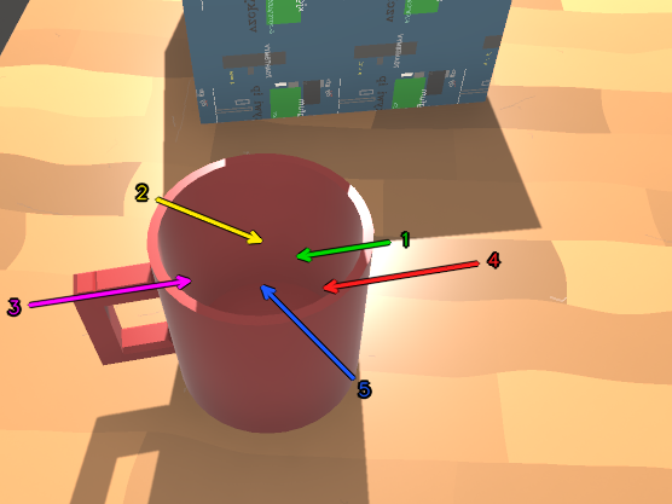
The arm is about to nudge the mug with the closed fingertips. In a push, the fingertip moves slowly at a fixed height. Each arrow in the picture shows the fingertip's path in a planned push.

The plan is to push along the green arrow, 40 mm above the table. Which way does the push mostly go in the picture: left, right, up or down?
left

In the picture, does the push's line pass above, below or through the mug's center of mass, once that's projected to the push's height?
Above it

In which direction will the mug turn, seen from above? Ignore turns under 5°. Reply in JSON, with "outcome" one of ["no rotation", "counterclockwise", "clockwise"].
{"outcome": "counterclockwise"}
